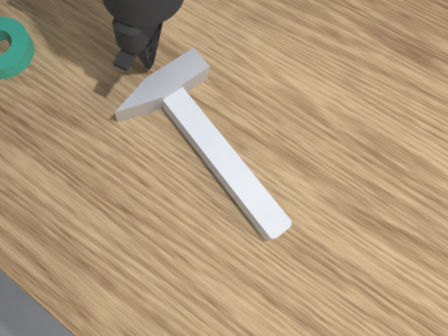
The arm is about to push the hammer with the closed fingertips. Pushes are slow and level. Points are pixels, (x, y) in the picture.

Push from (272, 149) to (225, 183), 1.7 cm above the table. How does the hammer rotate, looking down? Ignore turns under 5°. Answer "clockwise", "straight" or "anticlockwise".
clockwise
